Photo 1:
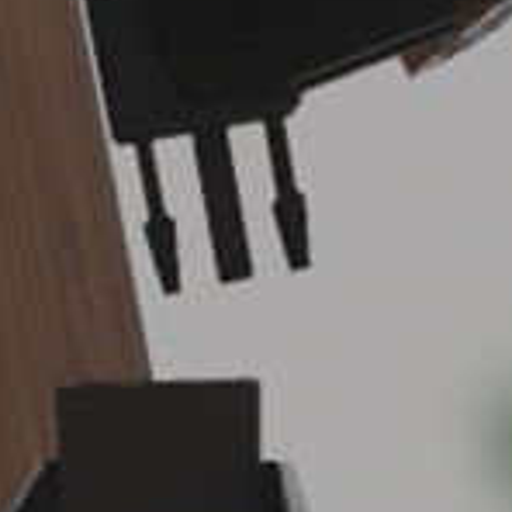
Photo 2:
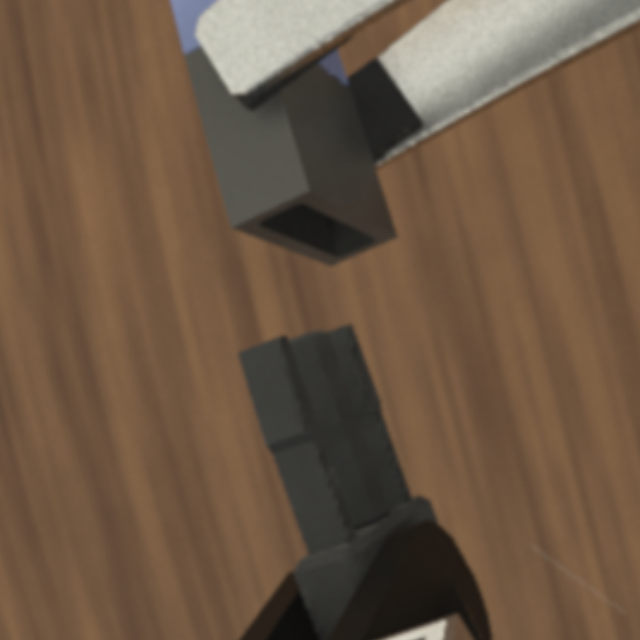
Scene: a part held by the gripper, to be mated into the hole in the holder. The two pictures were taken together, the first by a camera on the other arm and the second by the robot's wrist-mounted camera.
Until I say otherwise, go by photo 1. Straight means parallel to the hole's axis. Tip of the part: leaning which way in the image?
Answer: Right

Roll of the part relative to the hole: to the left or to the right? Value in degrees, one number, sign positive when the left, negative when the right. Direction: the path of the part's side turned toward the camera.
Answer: -2

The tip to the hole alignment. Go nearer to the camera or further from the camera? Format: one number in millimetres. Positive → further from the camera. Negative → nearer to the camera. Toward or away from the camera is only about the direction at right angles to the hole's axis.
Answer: -2.8

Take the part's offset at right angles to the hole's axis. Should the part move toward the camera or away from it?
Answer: toward

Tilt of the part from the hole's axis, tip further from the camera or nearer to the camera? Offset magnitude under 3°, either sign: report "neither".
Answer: neither

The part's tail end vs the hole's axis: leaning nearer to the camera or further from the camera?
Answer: Further
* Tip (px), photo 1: (236, 281)
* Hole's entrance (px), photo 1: (158, 382)
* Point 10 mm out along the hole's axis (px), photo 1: (155, 316)
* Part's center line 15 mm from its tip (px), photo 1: (218, 182)
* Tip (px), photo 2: (298, 337)
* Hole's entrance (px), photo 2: (321, 232)
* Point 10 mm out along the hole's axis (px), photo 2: (343, 303)
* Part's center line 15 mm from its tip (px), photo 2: (340, 458)
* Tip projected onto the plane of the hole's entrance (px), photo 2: (263, 221)
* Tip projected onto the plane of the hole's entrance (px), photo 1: (238, 379)

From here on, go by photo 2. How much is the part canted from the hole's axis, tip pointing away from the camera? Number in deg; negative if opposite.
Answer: -10

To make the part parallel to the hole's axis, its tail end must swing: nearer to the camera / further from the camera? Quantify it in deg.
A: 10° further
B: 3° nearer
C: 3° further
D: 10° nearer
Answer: D
